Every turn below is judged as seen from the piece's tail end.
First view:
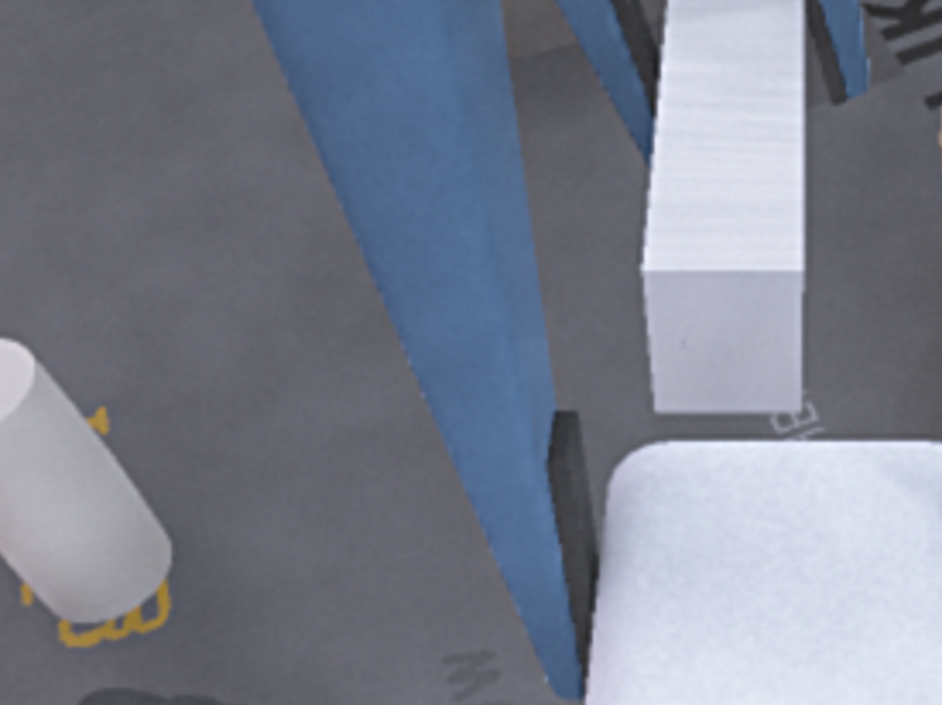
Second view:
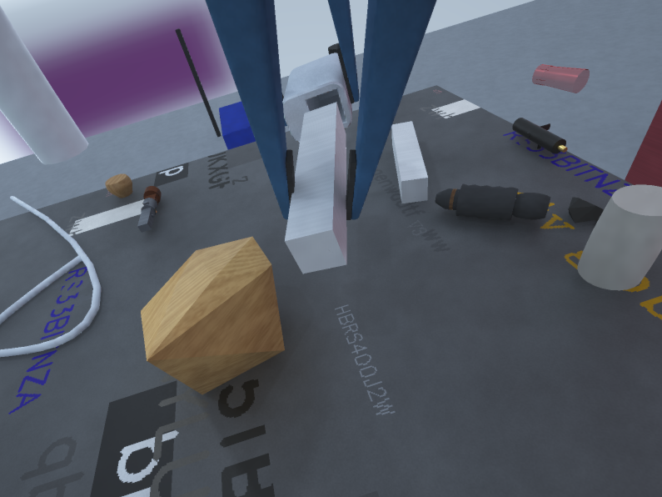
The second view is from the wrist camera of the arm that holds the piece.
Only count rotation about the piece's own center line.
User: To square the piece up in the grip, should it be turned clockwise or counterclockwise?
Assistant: clockwise
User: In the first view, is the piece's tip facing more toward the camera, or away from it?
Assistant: toward
